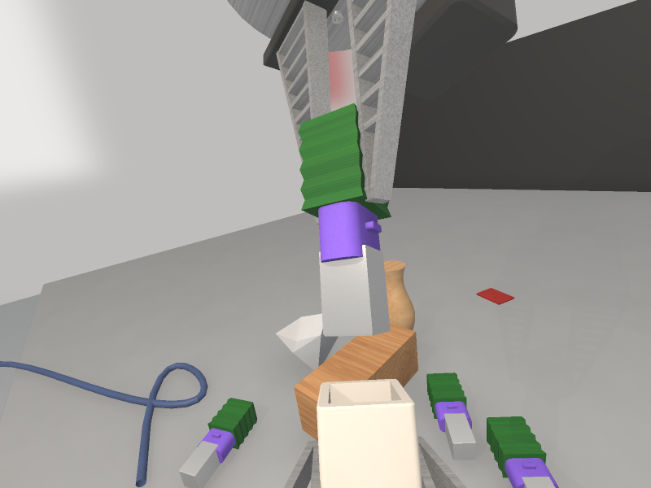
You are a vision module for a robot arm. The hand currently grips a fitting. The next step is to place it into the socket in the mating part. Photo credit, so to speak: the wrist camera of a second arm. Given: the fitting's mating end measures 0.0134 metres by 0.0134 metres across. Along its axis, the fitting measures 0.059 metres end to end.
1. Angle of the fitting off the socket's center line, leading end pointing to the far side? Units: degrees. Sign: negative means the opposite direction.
-2.8
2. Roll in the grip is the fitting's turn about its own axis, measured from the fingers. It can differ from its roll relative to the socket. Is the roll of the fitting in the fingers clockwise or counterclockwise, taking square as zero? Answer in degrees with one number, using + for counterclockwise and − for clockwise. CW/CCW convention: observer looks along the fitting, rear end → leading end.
+31.3
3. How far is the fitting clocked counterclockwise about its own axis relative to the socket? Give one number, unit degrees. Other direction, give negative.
-26.9
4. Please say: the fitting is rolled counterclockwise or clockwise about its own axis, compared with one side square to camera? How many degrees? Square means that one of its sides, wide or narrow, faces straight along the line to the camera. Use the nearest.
23.6° clockwise
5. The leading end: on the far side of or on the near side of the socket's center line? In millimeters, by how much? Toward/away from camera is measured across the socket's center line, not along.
8.4 mm to the far side
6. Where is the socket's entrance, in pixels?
x=362, y=391
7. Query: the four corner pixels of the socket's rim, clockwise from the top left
x=329, y=383, x=389, y=381, x=401, y=400, x=328, y=403
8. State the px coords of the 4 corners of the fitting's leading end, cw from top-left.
x=324, y=336, x=346, y=332, x=388, y=331, x=371, y=335
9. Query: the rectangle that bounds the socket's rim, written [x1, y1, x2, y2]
[328, 381, 401, 403]
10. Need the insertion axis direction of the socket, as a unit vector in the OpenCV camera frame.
[0.05, 0.98, -0.16]
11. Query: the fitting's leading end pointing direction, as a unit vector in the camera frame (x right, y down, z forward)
[0.05, 0.98, -0.21]
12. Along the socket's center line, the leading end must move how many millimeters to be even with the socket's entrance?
11.9 mm
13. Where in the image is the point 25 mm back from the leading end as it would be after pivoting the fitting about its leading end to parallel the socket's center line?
x=351, y=240
